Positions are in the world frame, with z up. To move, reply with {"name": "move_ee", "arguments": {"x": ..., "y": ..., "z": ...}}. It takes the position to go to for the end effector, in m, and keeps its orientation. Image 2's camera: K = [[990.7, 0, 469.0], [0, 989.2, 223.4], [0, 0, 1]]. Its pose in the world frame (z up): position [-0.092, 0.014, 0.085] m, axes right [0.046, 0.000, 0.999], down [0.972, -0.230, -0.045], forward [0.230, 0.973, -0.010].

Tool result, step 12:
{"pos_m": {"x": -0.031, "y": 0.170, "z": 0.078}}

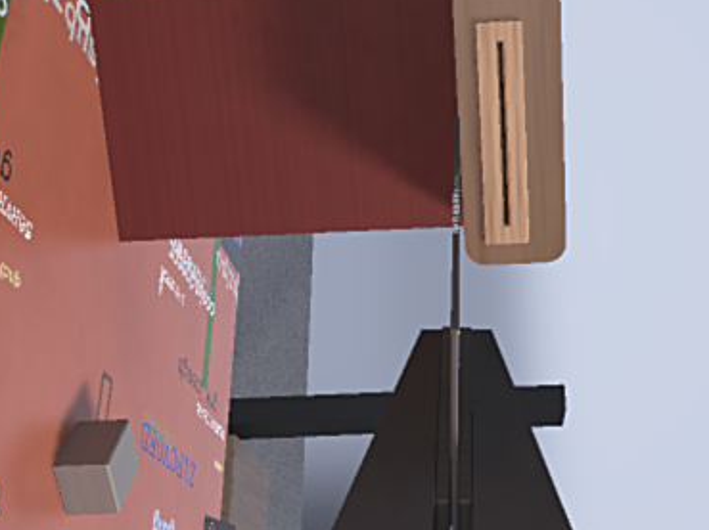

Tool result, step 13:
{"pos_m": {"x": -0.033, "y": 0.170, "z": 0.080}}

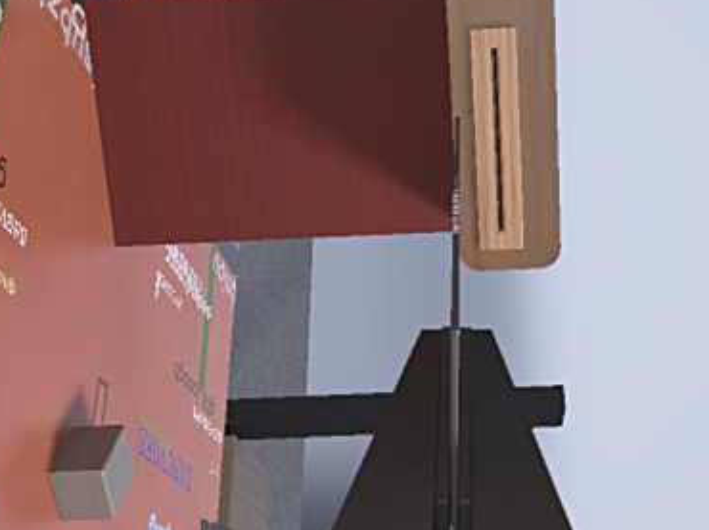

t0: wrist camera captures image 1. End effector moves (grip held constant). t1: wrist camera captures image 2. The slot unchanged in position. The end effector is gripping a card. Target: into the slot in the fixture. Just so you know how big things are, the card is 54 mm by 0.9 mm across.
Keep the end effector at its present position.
{"name": "move_ee", "arguments": {"x": -0.033, "y": 0.170, "z": 0.080}}
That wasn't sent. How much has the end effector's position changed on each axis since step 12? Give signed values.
{"x": -0.002, "y": 0.000, "z": 0.002}
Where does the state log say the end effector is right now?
{"x": -0.033, "y": 0.170, "z": 0.080}
